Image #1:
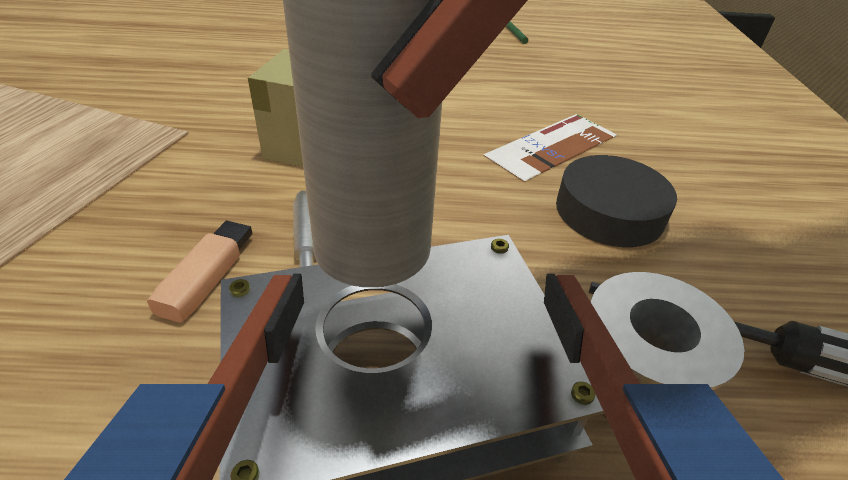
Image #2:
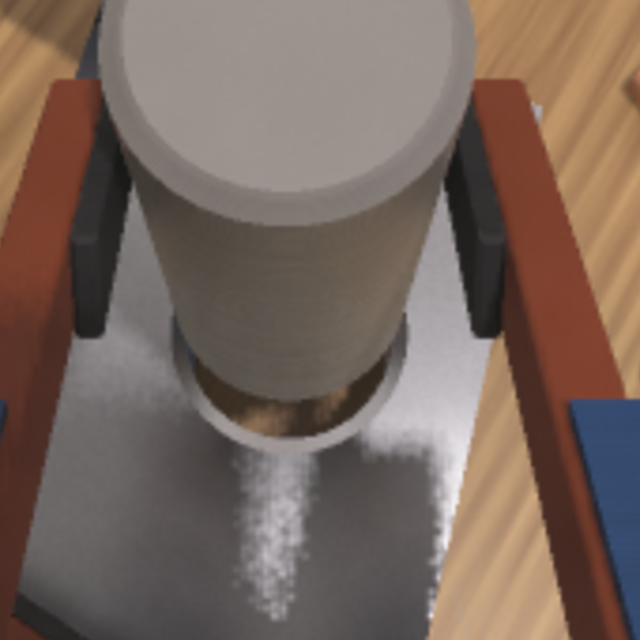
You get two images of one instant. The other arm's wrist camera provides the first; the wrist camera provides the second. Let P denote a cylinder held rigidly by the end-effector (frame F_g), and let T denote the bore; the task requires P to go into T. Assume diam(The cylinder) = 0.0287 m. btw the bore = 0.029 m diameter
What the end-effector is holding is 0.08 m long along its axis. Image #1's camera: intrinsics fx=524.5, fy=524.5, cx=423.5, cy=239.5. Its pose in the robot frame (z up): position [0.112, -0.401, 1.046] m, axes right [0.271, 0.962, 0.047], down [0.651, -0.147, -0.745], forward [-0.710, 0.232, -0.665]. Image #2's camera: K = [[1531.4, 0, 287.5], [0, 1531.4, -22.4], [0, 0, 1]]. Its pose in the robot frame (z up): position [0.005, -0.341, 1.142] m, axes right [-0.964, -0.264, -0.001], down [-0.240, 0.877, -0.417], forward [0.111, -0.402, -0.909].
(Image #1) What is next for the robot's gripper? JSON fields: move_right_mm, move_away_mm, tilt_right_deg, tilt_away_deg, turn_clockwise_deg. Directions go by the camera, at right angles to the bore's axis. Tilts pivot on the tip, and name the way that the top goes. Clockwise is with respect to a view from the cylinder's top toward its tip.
{"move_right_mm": -0.1, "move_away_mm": 0.0, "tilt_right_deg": 0, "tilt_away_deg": 0, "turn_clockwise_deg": 0}
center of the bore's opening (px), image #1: [374, 323]
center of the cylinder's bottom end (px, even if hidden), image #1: [372, 251]
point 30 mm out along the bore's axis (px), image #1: [372, 245]
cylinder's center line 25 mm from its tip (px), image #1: [371, 167]
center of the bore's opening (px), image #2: [289, 330]
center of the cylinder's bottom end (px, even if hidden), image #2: [289, 283]
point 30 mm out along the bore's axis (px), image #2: [289, 279]
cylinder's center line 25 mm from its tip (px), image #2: [288, 228]
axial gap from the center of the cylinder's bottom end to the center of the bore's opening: 28.2 mm
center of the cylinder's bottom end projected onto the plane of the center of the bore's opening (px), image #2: [289, 331]
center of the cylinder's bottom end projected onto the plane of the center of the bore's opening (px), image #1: [374, 323]
